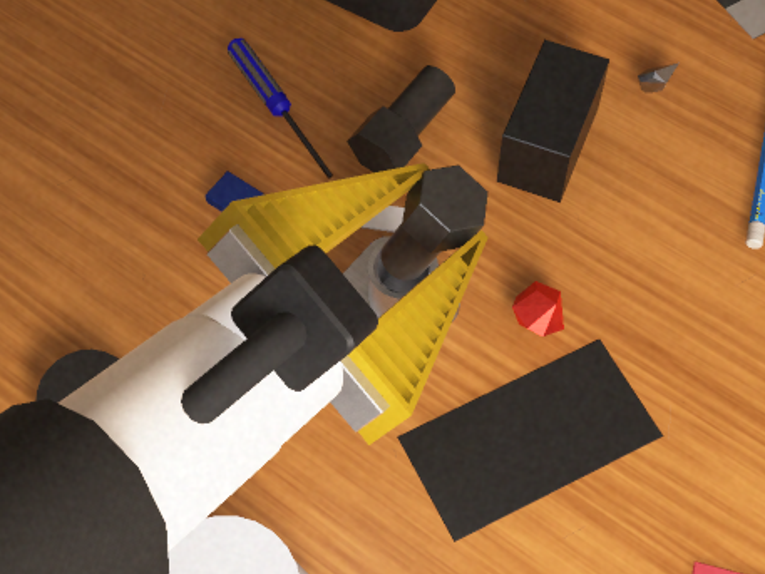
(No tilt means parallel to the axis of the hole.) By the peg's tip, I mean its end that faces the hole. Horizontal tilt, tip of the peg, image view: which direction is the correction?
Right
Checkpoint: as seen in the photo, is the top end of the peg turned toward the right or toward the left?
right
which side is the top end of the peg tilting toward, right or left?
right
